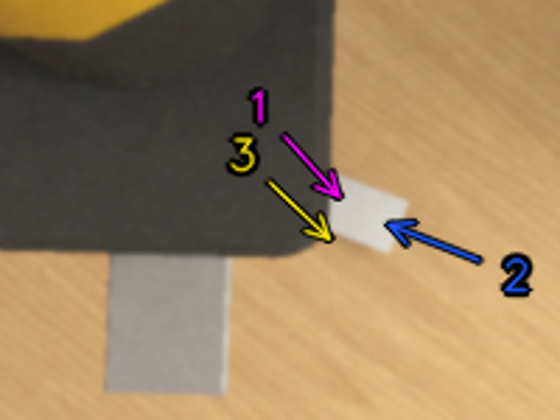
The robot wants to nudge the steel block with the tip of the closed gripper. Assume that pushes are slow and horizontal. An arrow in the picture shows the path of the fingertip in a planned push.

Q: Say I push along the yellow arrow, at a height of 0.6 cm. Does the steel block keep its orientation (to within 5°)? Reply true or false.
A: false
